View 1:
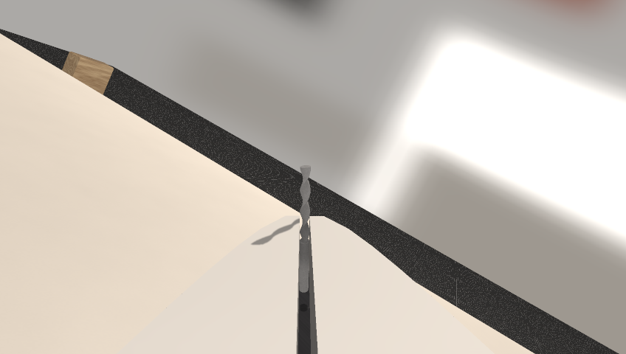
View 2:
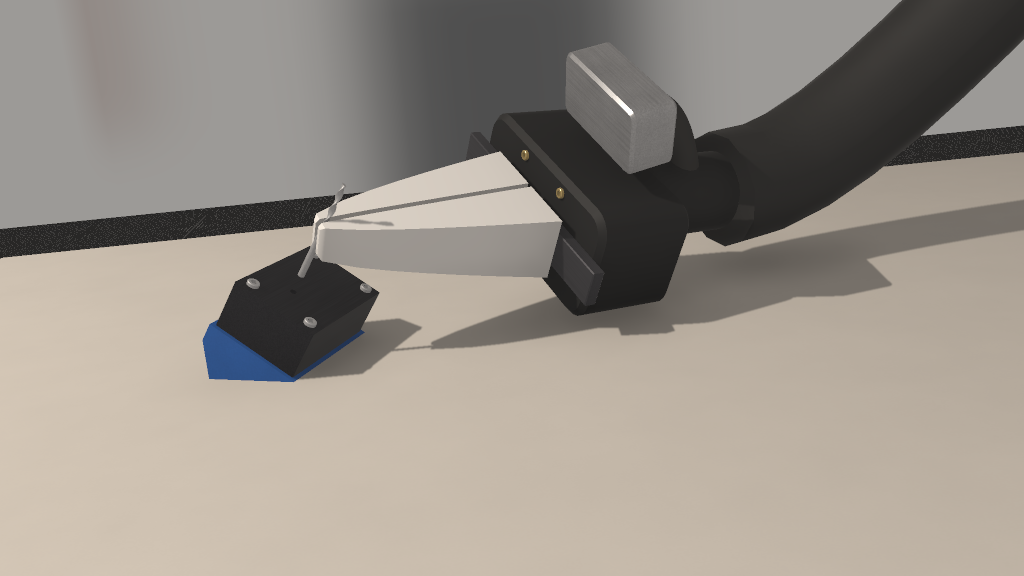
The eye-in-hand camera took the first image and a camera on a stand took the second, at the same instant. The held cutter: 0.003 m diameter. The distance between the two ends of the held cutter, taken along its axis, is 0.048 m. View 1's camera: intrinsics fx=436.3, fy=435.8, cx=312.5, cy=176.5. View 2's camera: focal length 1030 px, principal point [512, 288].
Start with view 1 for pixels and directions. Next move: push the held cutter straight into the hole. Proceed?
Yes. It's lined up and straight, so slide it straight in.
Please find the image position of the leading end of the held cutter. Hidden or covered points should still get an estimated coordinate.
[303, 289]
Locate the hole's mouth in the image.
[303, 307]
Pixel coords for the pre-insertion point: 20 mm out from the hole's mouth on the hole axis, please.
[304, 264]
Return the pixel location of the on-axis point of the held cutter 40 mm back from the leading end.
[305, 189]
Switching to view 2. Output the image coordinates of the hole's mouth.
[293, 291]
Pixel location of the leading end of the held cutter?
[300, 276]
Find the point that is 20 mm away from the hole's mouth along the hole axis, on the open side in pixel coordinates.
[310, 255]
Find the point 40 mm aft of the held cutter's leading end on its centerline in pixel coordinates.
[336, 199]
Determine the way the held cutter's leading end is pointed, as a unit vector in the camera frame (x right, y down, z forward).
[-0.46, 0.79, 0.40]
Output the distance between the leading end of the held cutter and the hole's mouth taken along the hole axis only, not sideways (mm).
8.6 mm
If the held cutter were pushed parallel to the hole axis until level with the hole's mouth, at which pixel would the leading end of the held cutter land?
[293, 291]
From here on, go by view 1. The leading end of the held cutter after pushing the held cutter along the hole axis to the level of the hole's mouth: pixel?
[303, 307]
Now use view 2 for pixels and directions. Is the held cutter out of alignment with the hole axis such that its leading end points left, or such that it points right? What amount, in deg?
0 deg
